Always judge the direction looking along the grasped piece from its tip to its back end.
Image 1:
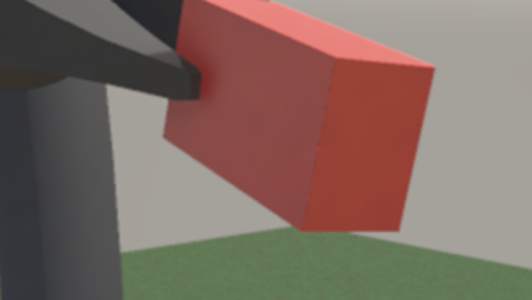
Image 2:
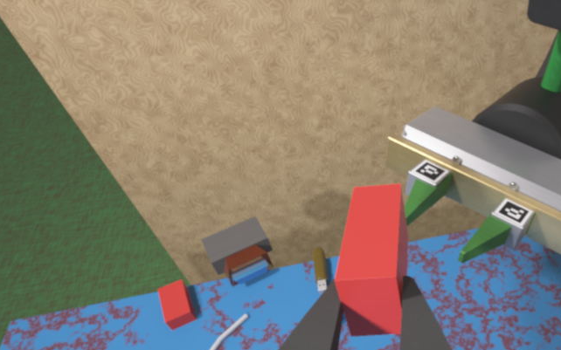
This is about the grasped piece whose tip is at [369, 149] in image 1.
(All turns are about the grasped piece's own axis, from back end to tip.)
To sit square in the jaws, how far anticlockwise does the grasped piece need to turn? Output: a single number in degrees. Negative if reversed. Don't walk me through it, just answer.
5
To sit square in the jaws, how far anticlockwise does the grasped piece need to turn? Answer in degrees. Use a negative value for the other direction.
5
